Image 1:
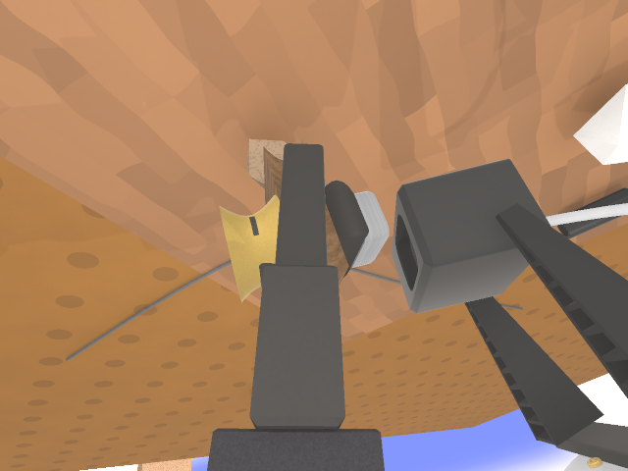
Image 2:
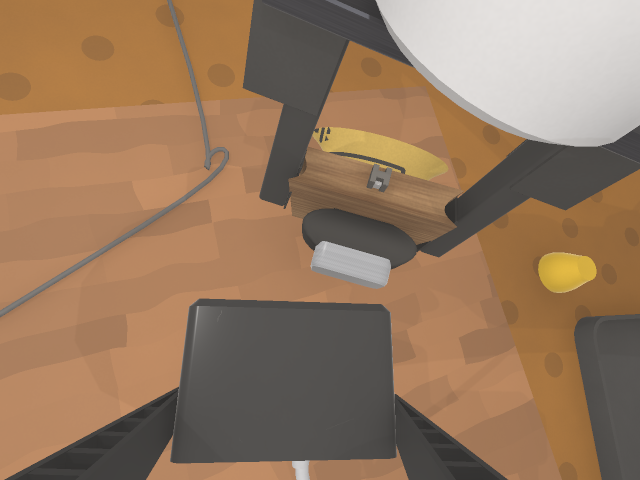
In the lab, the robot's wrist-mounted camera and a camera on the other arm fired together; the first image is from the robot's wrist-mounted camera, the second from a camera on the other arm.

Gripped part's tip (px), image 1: (371, 228)
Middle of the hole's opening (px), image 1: (405, 254)
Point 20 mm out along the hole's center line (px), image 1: (358, 265)
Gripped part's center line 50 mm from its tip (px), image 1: (242, 257)
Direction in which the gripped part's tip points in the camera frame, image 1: [0.95, -0.21, 0.22]
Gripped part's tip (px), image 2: (346, 277)
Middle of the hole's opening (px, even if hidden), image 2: (304, 307)
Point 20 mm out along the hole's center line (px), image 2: (306, 251)
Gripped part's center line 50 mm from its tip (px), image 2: (377, 160)
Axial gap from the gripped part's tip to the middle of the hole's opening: 12.2 mm
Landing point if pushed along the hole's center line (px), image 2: (346, 310)
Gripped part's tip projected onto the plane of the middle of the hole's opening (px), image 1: (402, 220)
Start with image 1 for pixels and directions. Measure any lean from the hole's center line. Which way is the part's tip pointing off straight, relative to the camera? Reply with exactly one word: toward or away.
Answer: away
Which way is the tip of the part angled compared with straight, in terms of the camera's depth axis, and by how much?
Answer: Away from the camera, 16°
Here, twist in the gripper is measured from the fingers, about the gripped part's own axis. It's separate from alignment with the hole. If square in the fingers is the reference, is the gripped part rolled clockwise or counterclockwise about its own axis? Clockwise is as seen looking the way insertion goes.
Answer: Clockwise
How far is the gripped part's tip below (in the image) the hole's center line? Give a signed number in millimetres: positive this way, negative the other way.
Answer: -13.1
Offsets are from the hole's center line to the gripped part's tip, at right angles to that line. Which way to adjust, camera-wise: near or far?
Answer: Far.
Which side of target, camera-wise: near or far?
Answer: Near.
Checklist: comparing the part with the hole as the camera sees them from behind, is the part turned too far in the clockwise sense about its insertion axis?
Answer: Yes
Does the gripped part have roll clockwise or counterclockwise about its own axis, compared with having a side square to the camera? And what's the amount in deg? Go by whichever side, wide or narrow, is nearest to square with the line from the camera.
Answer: Counterclockwise, 25°
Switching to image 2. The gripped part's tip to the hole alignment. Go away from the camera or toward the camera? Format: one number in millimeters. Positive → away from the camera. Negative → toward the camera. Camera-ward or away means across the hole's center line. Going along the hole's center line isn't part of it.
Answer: -9.1
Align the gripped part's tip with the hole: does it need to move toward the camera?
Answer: Yes
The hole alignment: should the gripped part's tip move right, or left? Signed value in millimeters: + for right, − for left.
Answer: -14.9
